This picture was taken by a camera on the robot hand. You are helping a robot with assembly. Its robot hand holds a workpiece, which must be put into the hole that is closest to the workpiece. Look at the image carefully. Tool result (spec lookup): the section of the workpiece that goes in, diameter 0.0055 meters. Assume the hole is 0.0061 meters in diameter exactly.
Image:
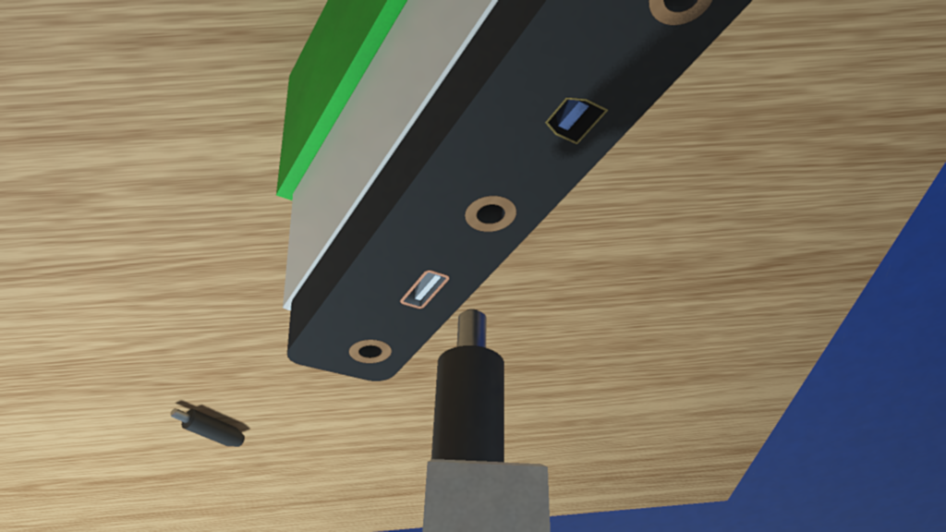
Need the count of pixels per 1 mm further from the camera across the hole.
3.3
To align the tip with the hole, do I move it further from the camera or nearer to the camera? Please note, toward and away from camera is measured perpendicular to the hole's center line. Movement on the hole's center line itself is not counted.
Nearer
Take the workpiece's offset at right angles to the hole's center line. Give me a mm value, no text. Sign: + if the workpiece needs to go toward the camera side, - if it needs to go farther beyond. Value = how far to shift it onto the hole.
2.0
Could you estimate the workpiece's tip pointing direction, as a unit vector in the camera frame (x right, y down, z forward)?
[0.02, -0.78, 0.63]
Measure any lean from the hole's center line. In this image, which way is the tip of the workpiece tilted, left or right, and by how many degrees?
Right, 6.3 degrees
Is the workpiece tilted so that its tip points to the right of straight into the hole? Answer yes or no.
yes
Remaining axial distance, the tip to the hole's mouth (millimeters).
23.7 mm
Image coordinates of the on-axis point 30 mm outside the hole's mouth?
x=506, y=332
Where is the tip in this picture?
x=472, y=314
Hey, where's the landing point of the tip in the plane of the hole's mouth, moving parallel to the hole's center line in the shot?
x=463, y=223
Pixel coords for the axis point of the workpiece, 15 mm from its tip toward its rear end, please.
x=470, y=382
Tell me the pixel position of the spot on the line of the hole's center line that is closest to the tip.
x=503, y=304
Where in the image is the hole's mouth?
x=490, y=214
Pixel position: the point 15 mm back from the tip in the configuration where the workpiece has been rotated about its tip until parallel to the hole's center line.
x=479, y=382
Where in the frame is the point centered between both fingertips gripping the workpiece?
x=480, y=512
